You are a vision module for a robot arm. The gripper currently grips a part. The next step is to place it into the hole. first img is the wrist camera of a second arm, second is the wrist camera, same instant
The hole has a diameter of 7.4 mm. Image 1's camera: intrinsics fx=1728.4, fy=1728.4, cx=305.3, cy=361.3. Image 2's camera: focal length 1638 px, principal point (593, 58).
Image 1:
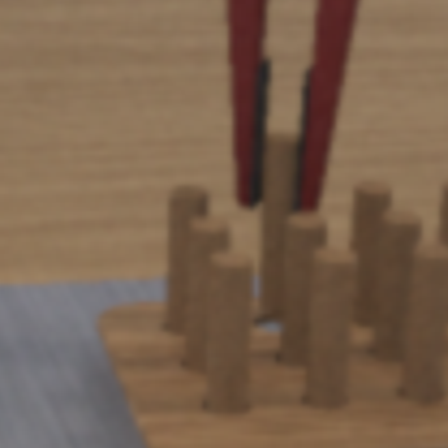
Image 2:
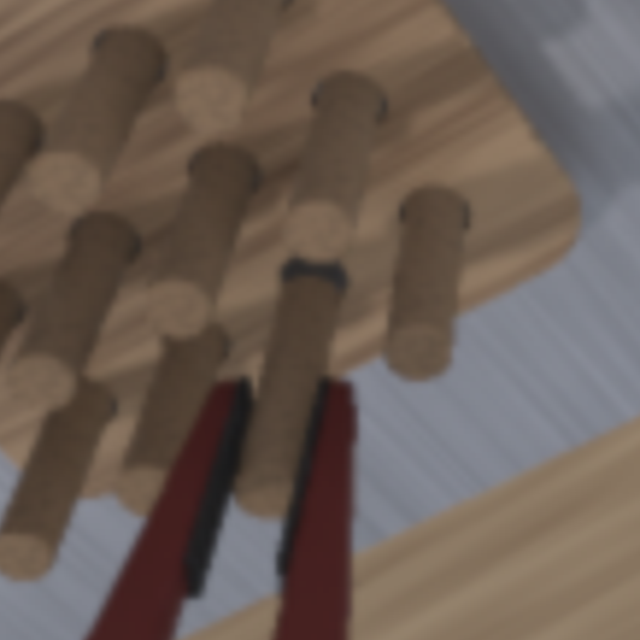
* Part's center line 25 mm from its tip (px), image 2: (275, 462)
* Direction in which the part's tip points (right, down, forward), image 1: [-0.05, 0.92, 0.39]
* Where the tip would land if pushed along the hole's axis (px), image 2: (313, 283)
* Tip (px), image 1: (276, 307)
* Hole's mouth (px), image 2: (313, 280)

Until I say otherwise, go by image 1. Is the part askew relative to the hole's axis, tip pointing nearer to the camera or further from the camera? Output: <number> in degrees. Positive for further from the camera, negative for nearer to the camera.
0
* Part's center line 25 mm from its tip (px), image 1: (283, 161)
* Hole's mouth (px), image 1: (275, 322)
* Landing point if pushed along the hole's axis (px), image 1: (275, 322)
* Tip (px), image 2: (310, 298)

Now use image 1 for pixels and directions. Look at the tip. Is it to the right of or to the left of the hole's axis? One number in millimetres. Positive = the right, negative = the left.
0
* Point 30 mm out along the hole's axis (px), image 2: (267, 477)
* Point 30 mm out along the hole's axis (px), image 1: (284, 147)
